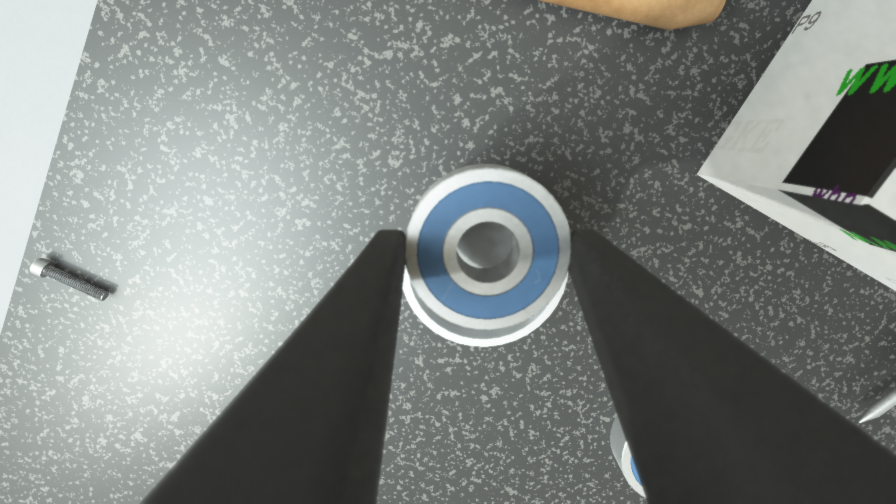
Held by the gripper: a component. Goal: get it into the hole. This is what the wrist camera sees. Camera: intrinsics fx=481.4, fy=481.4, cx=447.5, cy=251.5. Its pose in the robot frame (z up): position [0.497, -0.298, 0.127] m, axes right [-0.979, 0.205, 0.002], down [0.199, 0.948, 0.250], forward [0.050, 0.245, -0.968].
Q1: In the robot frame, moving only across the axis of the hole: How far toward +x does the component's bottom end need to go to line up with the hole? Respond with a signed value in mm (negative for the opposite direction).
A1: 1.1

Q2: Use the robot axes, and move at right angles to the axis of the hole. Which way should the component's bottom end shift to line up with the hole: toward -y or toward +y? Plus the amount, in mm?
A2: +y, 6.2 mm

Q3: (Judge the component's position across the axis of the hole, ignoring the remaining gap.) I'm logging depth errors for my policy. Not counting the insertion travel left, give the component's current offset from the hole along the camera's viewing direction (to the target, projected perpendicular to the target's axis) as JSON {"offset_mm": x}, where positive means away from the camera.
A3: {"offset_mm": -6.1}

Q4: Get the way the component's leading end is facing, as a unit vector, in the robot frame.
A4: [0.00, 0.00, -1.00]

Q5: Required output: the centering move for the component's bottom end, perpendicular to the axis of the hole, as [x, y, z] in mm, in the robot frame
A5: [1.1, 6.2, 0.0]
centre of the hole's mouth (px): (484, 268)
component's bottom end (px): (483, 240)
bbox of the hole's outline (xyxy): [408, 192, 560, 339]
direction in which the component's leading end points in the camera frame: [0.00, -0.25, 0.97]
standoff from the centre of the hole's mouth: 0.3 mm
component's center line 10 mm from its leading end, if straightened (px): (487, 252)
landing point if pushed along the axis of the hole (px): (483, 240)
